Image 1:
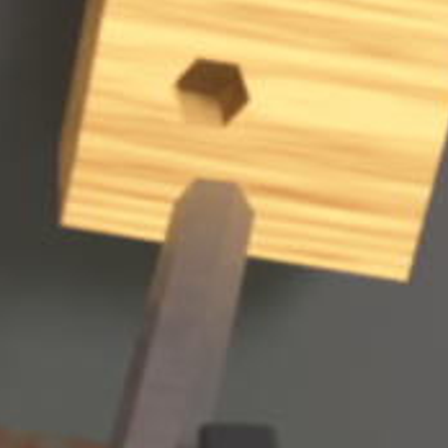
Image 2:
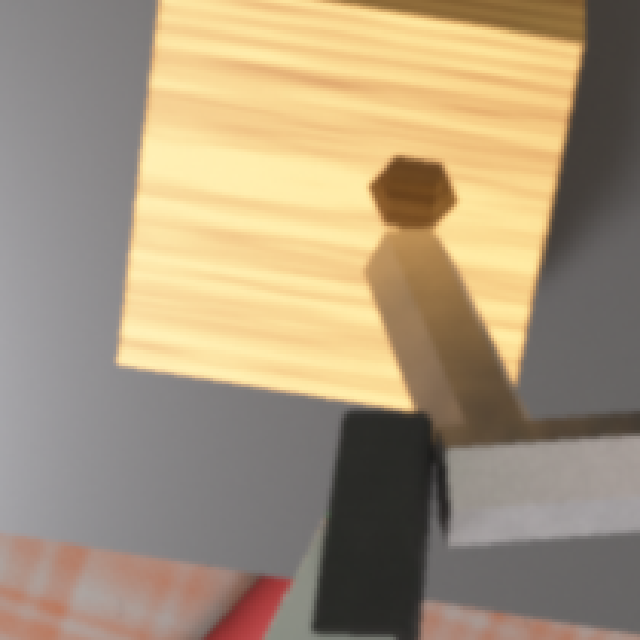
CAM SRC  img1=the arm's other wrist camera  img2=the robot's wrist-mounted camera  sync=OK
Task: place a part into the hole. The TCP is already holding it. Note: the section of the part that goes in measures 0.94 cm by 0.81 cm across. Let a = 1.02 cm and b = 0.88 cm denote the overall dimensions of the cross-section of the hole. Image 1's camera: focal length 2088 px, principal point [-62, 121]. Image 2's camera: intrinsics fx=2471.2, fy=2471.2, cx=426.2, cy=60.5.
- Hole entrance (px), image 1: [210, 93]
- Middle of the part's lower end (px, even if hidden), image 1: [214, 205]
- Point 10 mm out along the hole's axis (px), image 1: [216, 123]
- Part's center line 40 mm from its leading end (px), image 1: [160, 434]
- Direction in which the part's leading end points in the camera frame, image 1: [0.24, -0.53, 0.81]
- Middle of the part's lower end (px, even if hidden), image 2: [408, 266]
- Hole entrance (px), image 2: [413, 194]
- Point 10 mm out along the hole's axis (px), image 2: [407, 238]
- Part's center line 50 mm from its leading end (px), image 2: [494, 466]
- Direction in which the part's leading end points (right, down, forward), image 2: [-0.14, -0.24, 0.96]
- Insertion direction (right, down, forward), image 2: [0.05, -0.42, 0.91]
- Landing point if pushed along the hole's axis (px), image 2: [422, 157]
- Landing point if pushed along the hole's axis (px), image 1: [200, 127]
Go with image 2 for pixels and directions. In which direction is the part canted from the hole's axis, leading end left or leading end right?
Left
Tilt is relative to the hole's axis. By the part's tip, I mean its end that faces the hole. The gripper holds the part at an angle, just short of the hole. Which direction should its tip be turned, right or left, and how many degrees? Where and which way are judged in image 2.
Right, 10 degrees
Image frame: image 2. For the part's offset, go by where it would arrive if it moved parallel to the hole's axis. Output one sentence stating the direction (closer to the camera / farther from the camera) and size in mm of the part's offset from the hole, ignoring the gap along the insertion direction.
The part is 4.6 mm closer to the camera.
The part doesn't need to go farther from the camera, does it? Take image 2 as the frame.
Yes, it does.
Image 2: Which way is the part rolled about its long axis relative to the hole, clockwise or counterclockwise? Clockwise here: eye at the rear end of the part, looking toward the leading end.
Counterclockwise
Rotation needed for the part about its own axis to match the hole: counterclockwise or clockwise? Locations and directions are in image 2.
Clockwise
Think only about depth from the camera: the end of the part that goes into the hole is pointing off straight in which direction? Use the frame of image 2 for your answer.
Away from the camera
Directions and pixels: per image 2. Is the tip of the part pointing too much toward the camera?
No
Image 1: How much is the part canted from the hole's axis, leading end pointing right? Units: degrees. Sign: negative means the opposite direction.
13
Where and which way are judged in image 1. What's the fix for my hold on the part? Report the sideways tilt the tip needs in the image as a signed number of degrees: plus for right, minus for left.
-13°
